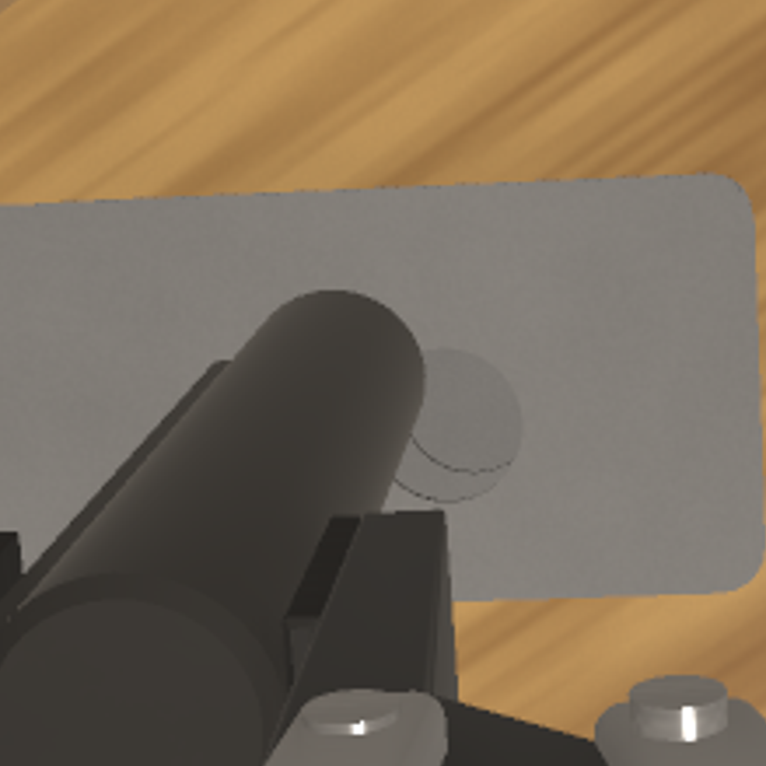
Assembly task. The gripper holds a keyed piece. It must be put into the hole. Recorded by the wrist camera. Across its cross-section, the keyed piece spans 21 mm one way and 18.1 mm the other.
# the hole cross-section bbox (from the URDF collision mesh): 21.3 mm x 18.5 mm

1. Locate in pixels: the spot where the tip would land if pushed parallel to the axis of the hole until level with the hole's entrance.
(397, 344)
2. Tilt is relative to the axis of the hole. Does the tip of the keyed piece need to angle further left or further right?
Further right
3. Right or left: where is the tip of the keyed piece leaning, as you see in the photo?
left
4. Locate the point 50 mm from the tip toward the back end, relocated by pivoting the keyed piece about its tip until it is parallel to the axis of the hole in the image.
(216, 439)
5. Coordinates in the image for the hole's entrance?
(445, 425)
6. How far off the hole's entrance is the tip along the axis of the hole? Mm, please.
Unclear from nearly end-on: about 22 to 48 mm. A look from the side would help.
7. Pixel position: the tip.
(337, 376)
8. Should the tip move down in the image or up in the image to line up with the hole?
Down
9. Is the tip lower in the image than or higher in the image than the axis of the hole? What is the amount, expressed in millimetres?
Higher, 9.6 mm
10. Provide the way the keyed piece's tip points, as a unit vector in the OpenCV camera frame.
[-0.01, -0.25, 0.97]
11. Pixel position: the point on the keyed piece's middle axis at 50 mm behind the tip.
(257, 509)
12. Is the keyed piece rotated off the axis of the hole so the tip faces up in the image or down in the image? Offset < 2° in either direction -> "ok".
Up
